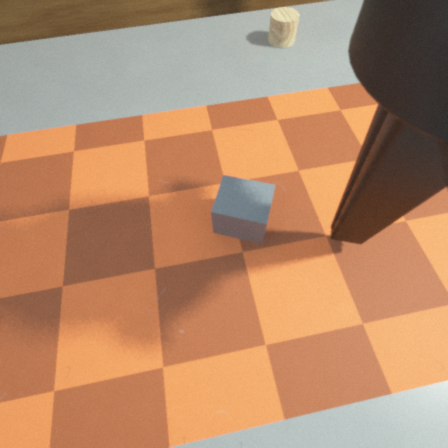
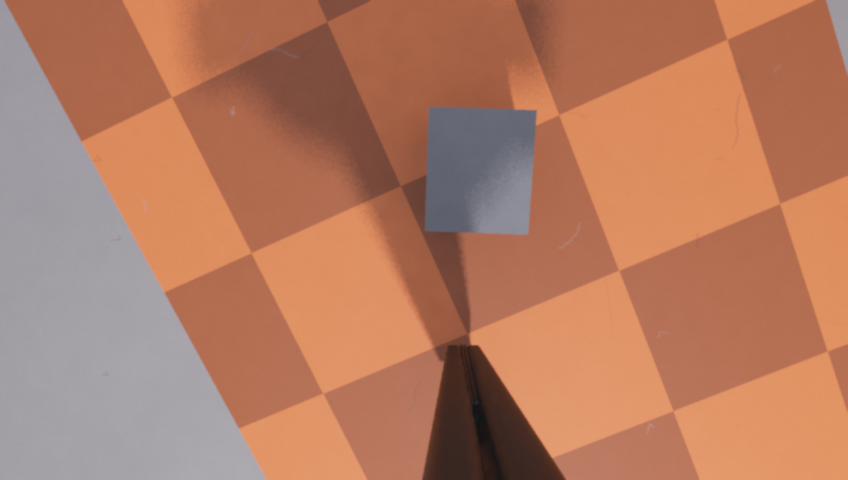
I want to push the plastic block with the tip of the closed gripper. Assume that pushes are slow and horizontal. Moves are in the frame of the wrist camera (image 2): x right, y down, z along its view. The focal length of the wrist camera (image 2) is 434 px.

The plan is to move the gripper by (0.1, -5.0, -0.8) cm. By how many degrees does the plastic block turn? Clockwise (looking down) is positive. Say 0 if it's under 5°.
0
